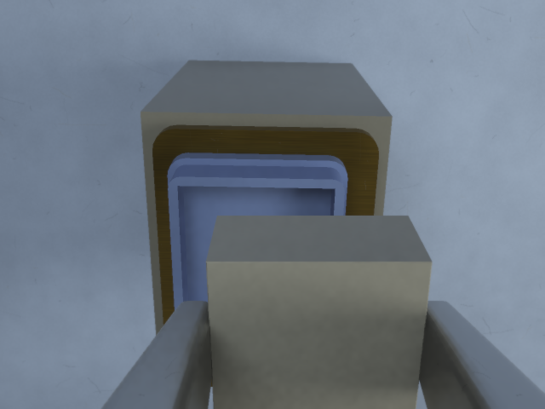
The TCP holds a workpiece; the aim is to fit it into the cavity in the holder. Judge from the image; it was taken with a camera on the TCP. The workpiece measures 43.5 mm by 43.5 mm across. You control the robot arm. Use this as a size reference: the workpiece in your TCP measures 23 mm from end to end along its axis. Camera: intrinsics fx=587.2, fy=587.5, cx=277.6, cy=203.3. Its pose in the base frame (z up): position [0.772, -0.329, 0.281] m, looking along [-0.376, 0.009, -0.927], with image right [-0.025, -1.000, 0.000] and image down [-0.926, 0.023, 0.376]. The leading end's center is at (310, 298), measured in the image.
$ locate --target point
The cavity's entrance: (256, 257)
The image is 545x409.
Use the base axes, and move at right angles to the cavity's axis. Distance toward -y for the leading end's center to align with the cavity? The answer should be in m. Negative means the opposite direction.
-0.0145
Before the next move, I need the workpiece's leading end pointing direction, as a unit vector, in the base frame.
[0.00, 0.00, -1.00]
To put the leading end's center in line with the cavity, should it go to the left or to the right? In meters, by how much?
0.0144 m left
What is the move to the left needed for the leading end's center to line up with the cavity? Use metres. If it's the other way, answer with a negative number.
0.0144
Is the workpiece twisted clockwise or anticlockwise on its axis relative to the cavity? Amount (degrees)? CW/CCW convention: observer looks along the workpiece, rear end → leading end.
1 degree anticlockwise
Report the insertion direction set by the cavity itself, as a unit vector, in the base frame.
[0.00, 0.00, -1.00]
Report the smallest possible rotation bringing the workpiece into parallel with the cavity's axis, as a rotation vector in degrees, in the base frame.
[0, 0, 0]
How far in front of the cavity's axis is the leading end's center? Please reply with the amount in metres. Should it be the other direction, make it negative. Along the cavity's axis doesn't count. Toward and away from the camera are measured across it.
0.0054
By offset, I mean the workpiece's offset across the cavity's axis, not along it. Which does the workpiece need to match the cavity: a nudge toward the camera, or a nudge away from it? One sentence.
It needs a nudge away from the camera.
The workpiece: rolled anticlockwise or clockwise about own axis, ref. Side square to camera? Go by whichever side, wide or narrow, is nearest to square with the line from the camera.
clockwise
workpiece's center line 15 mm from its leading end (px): (314, 334)
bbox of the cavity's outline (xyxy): [177, 185, 335, 322]
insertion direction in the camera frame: [0.00, -0.38, 0.93]
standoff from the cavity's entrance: 0.0320 m
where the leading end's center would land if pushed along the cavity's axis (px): (305, 240)
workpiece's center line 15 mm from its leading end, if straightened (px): (314, 334)
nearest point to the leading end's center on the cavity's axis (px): (251, 317)
